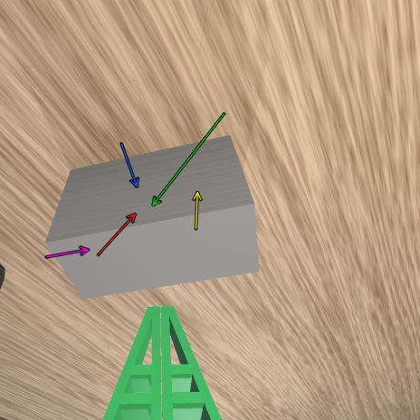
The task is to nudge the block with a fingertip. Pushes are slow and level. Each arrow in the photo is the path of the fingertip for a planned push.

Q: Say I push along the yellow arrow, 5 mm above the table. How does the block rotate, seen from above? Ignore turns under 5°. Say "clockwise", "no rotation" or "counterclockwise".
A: counterclockwise

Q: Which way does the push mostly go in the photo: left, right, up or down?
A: up

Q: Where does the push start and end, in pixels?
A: From (195, 228) to (197, 192)
